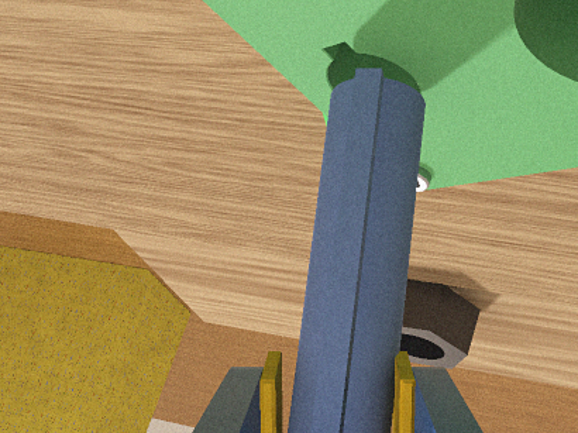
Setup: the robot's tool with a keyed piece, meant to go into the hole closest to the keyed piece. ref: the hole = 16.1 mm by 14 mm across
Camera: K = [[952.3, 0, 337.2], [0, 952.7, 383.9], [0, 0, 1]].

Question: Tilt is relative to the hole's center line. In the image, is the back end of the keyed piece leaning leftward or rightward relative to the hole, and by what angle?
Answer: Rightward, 11°
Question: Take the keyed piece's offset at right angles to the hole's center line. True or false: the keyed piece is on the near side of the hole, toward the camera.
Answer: True
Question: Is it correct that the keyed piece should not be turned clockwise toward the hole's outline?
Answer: Yes
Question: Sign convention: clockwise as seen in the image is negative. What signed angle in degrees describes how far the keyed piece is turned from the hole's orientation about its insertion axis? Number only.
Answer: -32
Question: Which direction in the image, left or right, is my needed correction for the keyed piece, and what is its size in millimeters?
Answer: Left, 1.3 mm
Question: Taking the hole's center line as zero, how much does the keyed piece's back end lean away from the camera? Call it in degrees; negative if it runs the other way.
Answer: 4
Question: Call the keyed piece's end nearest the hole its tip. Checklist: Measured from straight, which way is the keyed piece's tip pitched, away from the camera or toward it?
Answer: The tip is pitched 4° toward the camera.
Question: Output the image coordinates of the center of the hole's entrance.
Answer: [373, 87]
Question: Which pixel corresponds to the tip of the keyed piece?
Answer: [377, 102]
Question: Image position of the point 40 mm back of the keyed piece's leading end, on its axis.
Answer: [344, 385]
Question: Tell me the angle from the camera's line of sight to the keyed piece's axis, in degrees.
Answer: 62°
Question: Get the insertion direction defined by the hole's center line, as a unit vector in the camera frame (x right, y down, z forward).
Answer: [0.29, -0.92, 0.28]
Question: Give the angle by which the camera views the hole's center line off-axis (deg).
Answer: 57°
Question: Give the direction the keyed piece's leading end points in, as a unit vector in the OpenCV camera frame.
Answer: [0.12, -0.97, 0.20]
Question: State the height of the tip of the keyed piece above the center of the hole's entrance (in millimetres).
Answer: 4.6 mm
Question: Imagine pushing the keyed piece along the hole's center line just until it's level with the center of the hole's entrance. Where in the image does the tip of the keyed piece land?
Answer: [387, 74]
